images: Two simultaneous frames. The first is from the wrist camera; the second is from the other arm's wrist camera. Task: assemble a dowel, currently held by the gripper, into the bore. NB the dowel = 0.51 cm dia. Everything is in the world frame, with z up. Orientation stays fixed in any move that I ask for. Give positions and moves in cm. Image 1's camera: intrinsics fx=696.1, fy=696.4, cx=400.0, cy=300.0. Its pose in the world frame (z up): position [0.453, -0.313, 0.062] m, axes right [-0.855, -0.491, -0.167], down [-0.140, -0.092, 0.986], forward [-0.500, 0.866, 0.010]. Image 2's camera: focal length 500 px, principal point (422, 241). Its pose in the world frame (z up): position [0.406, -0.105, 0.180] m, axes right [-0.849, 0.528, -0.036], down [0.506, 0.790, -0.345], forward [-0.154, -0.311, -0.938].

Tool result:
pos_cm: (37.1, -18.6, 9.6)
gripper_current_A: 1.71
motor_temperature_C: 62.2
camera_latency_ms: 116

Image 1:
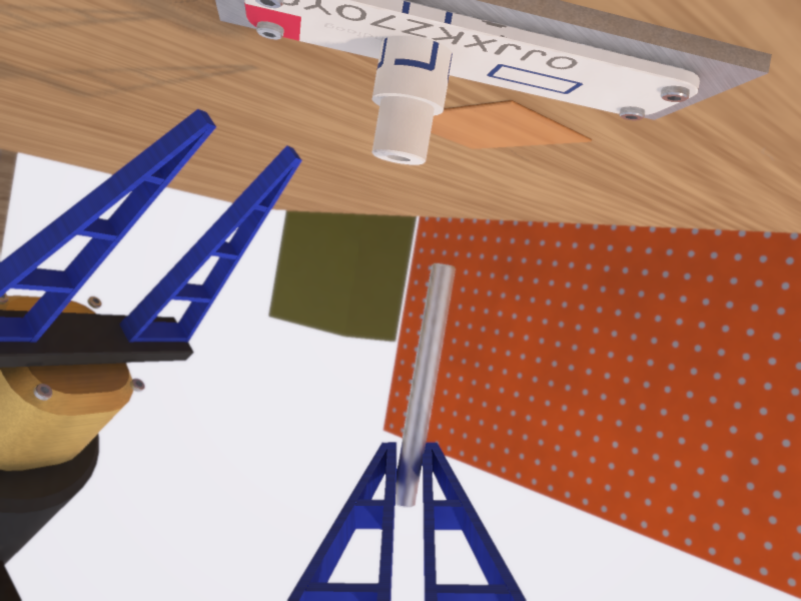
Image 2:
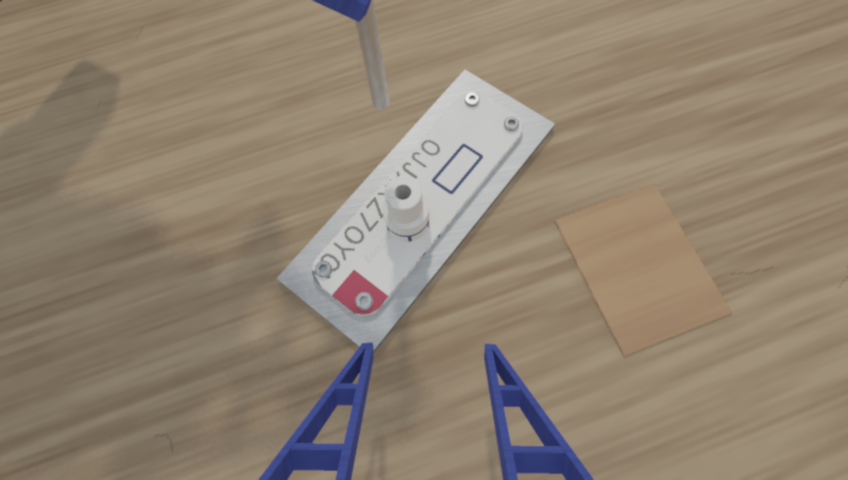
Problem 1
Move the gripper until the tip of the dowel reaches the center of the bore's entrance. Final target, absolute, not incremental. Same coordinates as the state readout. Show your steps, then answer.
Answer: Now at (37.1, -18.6, 9.6)
Move by (0.5, 1.8, -2.3)
x: 37.1 + 0.5 = 37.6
y: -18.6 + 1.8 = -16.8
z: 9.6 - 2.3 = 7.3
=> (37.6, -16.8, 7.3)
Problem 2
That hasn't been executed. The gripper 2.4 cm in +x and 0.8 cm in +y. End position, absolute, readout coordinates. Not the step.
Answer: (39.5, -17.8, 9.6)
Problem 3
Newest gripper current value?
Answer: 1.71 A
